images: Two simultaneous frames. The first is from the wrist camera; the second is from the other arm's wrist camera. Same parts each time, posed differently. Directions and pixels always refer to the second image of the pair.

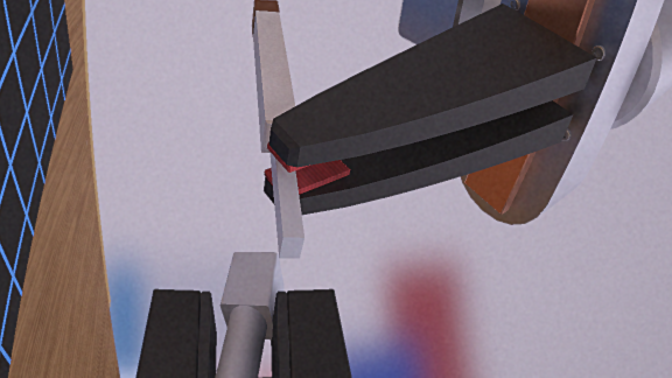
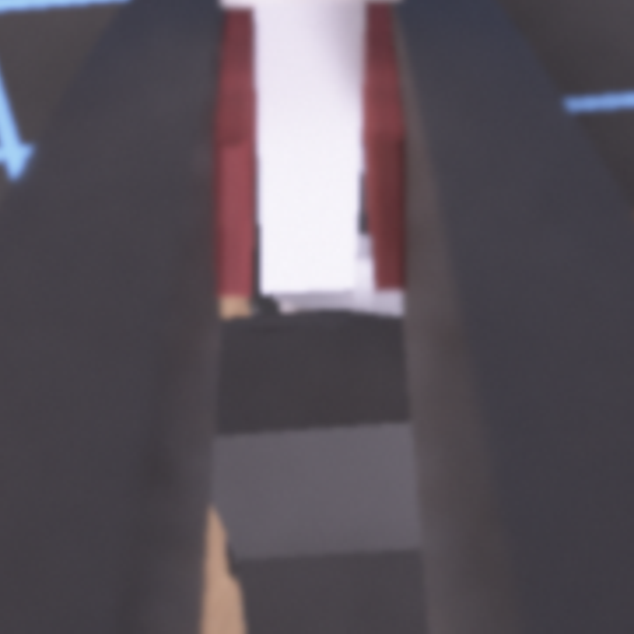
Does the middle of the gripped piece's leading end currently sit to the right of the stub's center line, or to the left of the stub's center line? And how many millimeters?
Right, 3.7 mm
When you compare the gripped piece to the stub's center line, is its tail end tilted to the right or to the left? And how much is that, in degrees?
Left, 1.9°
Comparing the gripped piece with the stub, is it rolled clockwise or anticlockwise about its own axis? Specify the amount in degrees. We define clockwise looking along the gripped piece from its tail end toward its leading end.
Anticlockwise, 14.2°
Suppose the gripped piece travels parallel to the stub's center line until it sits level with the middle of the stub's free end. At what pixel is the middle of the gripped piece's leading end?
(357, 184)
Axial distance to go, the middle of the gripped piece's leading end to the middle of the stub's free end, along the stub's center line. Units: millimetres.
2.6 mm

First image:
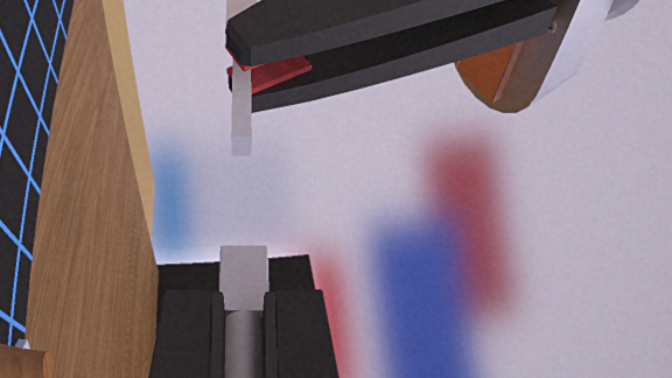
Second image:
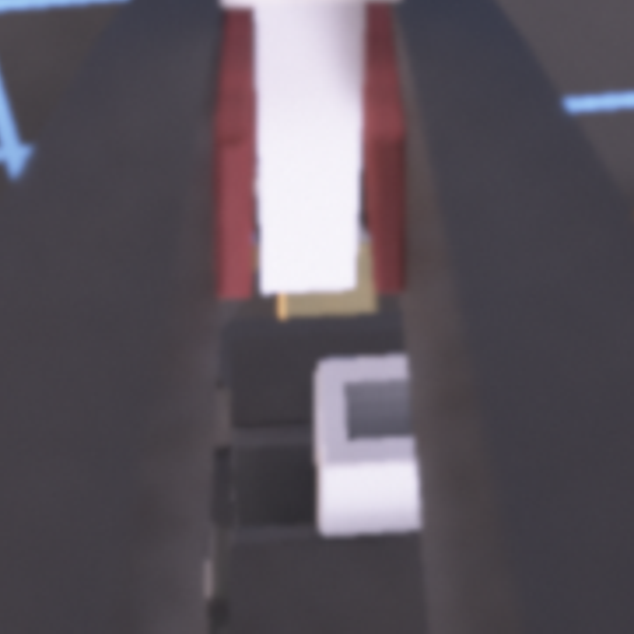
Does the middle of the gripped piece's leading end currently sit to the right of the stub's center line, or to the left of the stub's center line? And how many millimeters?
Right, 6.9 mm
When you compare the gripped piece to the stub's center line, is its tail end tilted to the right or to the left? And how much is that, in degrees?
0.0°
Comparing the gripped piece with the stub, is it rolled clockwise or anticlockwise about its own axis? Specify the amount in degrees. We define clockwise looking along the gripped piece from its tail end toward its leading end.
Clockwise, 0.4°
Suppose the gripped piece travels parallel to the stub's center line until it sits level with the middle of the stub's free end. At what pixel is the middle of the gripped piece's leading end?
(398, 263)
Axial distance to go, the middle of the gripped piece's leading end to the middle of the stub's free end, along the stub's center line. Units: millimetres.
23.3 mm
